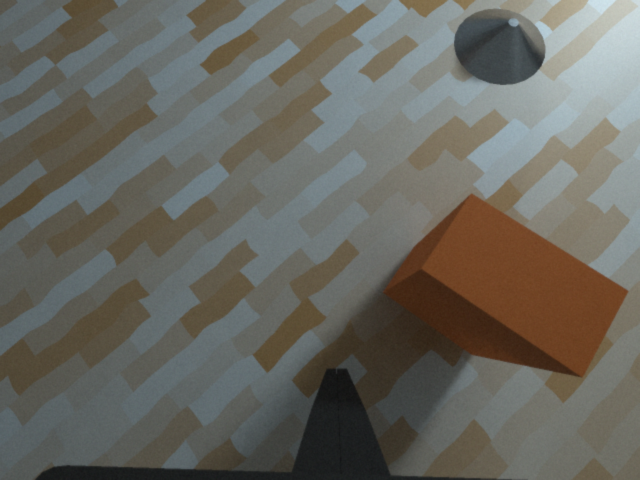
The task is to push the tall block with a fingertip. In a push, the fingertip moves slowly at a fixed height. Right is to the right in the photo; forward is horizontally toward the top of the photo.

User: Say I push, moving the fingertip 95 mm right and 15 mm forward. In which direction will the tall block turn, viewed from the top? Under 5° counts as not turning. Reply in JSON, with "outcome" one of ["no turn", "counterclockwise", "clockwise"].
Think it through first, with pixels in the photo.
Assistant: The push goes from [336, 375] to [539, 342].
In the photo, it goes mostly right.
The center of mass is at [471, 291].
The push's line passes below the center of mass.
Pushing right, below the center of mass, turns it counterclockwise.
Answer: {"outcome": "counterclockwise"}

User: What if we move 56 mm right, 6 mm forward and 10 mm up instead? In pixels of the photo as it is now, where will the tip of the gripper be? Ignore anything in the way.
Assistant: [465, 363]

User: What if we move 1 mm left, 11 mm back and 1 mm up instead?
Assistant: [335, 400]
